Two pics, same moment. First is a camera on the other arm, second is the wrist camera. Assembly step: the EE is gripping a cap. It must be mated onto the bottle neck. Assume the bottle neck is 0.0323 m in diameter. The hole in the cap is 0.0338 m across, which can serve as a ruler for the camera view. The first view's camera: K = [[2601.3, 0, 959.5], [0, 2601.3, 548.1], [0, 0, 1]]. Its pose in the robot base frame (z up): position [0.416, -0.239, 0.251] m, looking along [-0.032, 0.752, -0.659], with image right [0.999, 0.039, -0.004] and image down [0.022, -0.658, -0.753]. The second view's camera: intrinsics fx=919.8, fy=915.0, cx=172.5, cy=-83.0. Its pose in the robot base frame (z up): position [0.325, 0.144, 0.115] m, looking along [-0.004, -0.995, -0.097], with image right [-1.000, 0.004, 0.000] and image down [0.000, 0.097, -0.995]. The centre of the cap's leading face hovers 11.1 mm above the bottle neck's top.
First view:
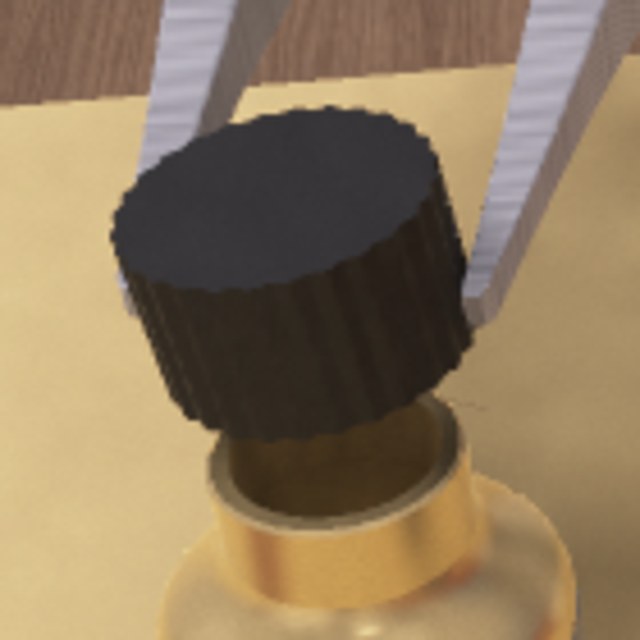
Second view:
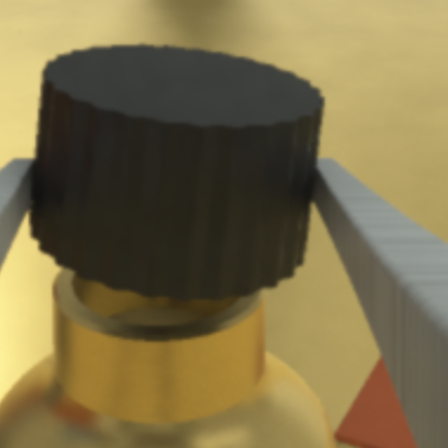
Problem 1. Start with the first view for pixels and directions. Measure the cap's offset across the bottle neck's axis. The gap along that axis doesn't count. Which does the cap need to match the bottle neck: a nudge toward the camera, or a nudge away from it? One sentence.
It needs a nudge toward the camera.

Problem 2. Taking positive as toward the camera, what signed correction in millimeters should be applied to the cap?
+7.4 mm

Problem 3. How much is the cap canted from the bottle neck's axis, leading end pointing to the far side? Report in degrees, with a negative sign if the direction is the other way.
-2

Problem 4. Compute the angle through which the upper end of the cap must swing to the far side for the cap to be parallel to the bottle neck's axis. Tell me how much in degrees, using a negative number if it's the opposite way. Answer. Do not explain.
-2

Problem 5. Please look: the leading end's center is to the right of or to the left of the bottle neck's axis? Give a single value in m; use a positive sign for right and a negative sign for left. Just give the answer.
0.0013

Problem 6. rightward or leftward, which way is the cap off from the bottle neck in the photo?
rightward

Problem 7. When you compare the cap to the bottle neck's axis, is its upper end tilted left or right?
left

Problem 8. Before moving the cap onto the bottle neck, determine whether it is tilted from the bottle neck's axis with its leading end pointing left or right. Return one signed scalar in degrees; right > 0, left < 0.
6
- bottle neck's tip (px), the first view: [335, 449]
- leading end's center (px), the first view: [324, 342]
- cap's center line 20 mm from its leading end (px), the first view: [279, 208]
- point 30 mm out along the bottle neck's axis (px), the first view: [294, 251]
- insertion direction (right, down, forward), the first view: [0.00, 0.75, 0.66]
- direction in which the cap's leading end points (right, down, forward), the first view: [0.11, 0.75, 0.65]
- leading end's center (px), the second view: [167, 229]
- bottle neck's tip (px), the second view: [159, 278]
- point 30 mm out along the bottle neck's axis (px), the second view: [158, 86]
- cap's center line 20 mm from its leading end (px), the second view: [182, 93]
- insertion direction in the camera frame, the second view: [0.00, 1.00, 0.10]
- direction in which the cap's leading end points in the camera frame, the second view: [-0.10, 0.99, 0.09]
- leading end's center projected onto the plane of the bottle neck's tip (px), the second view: [167, 303]
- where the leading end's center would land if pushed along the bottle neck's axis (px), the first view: [338, 413]
